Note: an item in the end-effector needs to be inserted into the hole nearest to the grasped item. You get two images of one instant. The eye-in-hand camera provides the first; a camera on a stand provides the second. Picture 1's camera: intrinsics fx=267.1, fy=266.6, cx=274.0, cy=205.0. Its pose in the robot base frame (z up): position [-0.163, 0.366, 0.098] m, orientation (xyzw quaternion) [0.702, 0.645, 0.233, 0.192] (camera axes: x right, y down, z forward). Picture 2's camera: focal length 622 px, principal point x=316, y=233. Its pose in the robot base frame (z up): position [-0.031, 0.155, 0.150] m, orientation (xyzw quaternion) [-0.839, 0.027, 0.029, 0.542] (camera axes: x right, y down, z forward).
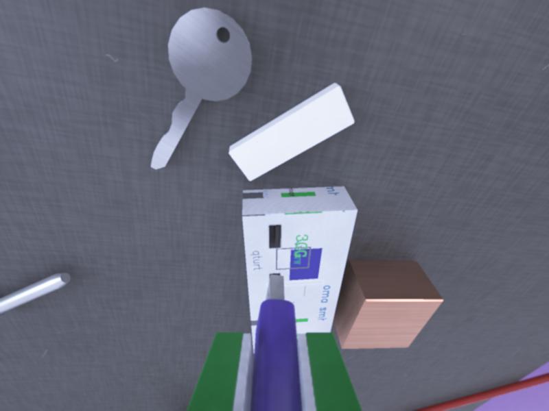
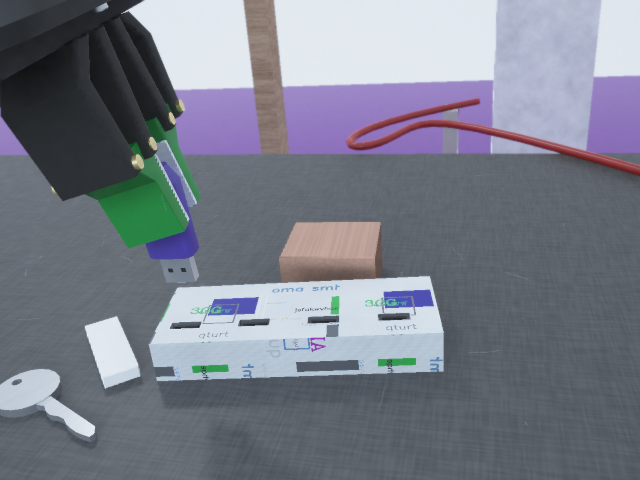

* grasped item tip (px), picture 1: x=274, y=287
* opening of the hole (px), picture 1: x=275, y=236
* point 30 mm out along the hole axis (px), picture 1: x=282, y=301
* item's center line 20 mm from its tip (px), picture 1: x=274, y=343
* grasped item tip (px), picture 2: x=183, y=279
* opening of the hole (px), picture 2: x=185, y=325
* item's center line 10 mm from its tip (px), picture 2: x=176, y=257
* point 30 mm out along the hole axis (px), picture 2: x=172, y=258
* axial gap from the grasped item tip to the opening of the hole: 21.9 mm
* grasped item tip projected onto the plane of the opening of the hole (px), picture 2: x=192, y=327
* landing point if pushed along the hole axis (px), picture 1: x=270, y=242
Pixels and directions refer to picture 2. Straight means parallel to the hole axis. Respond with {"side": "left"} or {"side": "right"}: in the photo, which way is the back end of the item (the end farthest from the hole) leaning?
{"side": "left"}
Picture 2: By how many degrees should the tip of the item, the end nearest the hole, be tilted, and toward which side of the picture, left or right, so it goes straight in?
5° to the left
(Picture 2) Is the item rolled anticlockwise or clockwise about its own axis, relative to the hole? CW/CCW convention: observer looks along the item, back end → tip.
clockwise
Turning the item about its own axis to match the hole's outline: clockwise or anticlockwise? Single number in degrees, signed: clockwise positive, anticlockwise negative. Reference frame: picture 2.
-9
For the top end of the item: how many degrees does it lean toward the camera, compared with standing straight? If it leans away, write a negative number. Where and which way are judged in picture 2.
+3°
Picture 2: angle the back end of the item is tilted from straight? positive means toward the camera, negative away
+3°
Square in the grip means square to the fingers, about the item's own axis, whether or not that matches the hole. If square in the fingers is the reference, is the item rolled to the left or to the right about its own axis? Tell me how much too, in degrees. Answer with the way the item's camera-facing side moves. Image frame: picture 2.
9° left
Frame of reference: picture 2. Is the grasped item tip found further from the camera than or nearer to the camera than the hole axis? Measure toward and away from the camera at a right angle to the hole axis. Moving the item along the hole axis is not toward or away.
nearer
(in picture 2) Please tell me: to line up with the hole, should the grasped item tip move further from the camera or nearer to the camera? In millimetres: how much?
2.9 mm further
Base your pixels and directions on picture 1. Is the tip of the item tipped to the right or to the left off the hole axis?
right
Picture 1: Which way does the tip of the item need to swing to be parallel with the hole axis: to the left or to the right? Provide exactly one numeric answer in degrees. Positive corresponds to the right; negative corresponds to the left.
-4
